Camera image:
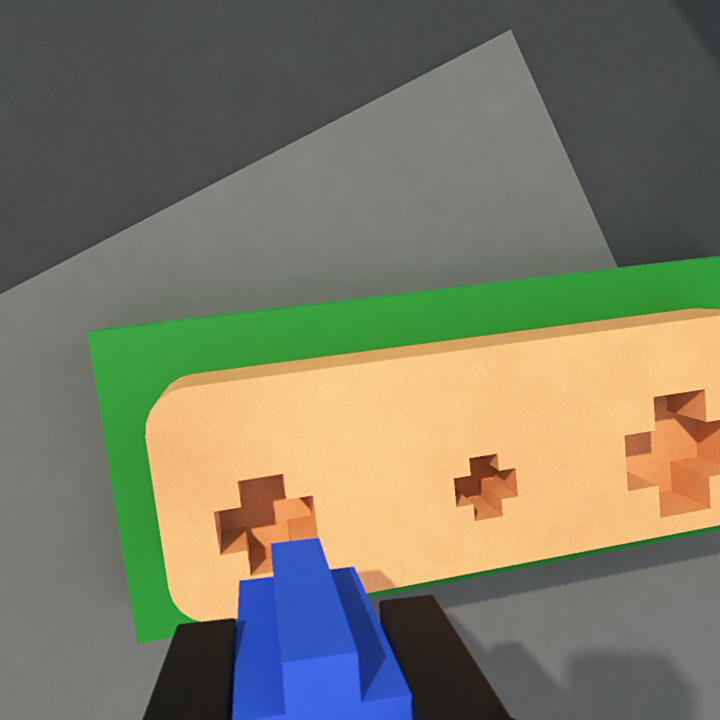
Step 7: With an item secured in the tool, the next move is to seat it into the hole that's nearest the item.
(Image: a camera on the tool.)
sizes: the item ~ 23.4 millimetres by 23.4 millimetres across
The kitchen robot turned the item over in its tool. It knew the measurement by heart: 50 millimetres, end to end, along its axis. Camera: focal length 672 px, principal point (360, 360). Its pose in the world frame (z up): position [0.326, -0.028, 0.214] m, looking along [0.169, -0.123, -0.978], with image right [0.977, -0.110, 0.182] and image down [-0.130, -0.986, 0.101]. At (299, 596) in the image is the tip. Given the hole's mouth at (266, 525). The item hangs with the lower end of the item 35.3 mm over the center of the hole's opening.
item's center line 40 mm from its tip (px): (318, 704)
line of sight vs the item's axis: 22°
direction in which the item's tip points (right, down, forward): [-0.16, -0.04, 0.99]
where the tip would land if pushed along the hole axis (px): (286, 535)
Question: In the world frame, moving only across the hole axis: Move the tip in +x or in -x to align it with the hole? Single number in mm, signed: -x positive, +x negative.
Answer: 4.5
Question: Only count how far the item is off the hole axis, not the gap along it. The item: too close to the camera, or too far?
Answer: Too far
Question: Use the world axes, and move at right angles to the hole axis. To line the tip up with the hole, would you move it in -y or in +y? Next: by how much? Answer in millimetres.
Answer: +y, 3.5 mm
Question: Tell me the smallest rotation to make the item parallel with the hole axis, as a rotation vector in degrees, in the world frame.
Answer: [4, 1, 0]
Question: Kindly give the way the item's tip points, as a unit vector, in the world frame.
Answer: [0.01, -0.06, -1.00]
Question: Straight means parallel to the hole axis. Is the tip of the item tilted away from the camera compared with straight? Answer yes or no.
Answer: yes
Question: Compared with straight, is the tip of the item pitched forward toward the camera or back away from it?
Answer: The tip is pitched back away from the camera.
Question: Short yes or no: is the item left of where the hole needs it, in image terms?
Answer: No
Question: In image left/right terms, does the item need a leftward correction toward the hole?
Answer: Yes
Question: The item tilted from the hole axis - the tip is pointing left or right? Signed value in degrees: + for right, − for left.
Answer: 1
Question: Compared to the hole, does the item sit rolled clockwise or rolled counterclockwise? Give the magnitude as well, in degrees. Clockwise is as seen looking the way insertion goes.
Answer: clockwise, 3°
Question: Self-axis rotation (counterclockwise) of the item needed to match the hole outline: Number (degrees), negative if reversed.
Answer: 3
